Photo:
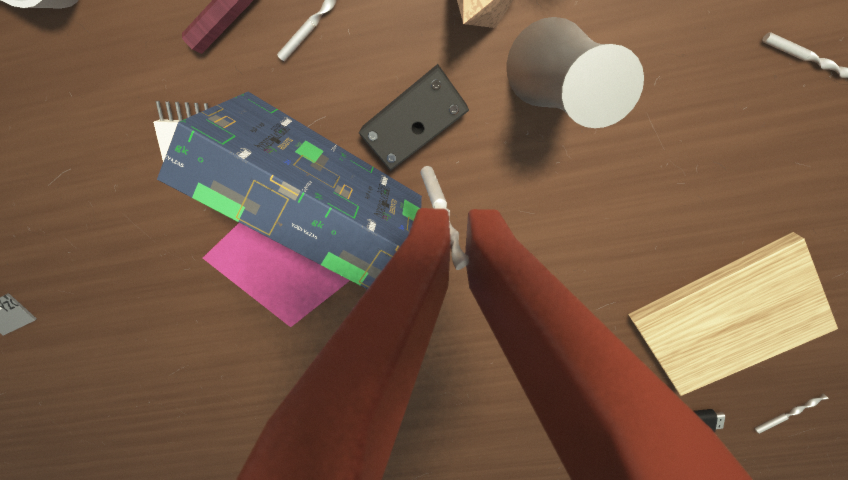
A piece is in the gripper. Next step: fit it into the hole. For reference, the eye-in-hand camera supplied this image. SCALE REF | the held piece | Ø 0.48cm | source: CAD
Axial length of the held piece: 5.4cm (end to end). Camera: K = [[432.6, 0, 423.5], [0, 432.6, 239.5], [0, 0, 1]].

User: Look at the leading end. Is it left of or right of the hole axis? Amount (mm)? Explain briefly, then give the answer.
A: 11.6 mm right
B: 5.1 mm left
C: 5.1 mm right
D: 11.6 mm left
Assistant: Leading end at [426, 171], hole at [417, 128]
Gap along the axis ≈ 66.6 mm
Pushed straight in, it lands at [427, 128]
Its miss has a component of 10.1 px right
Scale that way ≈ 1.97 px/mm
Offset = 10.1 / 1.97 = 5.1 mm
Answer: C
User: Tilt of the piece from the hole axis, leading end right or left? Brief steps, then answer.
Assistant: Leading end at [426, 171]
50 mm back along its center line: [459, 254]
If it were straight, that would be at [425, 231]
The difference has a component of 34.6 px right
At about 3.62 px/mm, that's 34.6 / 3.62 = 9.6 mm
Its tail end leans asin(9.6 / 50) = 11° that way, so its leading end points left
Answer: Left
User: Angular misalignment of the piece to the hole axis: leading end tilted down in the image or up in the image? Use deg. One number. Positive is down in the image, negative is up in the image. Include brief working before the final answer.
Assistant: Leading end at [426, 171]
50 mm back along its center line: [459, 254]
If it were straight, that would be at [425, 231]
The difference has a component of 25.8 px down in the image
At about 3.19 px/mm, that's 25.8 / 3.19 = 8.1 mm
Its tail end leans asin(8.1 / 50) = 9° that way, so its leading end points up in the image
Answer: -9
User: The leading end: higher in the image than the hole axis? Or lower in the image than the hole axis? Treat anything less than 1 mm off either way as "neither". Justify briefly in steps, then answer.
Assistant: Leading end at [426, 171], hole at [417, 128]
Gap along the axis ≈ 66.6 mm
Pushed straight in, it lands at [427, 128]
Its miss has a component of 0.1 px up in the image
Scale that way ≈ 1.98 px/mm
Offset = 0.1 / 1.98 = 0.1 mm
Answer: neither
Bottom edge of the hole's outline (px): [417, 134]
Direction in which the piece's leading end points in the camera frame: [-0.18, -0.60, 0.78]
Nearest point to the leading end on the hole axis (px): [413, 171]
